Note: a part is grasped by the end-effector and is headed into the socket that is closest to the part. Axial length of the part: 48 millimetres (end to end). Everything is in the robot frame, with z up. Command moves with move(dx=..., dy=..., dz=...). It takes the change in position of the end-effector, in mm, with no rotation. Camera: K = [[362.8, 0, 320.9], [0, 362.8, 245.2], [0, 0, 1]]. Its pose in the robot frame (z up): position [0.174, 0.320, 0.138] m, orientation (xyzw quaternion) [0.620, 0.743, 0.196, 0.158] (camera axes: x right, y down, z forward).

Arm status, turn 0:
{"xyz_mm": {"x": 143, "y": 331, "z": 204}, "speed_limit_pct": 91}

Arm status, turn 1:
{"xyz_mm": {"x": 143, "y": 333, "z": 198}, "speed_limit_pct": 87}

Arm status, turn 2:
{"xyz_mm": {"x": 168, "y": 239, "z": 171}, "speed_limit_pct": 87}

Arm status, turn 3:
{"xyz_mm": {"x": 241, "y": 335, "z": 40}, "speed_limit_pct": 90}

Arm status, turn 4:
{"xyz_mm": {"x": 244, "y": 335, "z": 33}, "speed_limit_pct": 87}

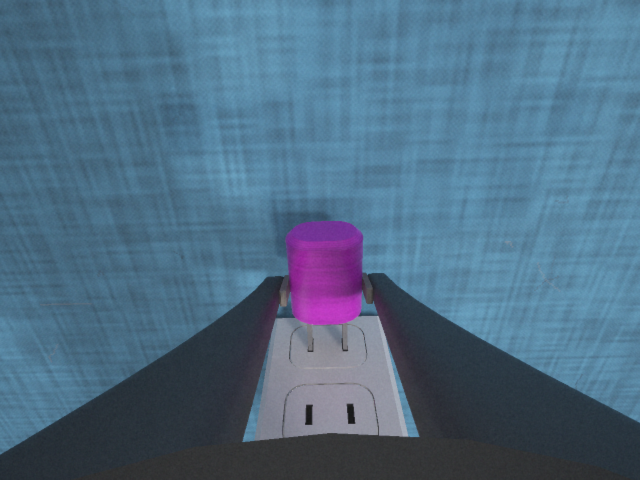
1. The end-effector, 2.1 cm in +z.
move(dx=0, dy=0, dz=21)

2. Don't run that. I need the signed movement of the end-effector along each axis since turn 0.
{"x": 101, "y": 4, "z": -171}

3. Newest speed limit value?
87%
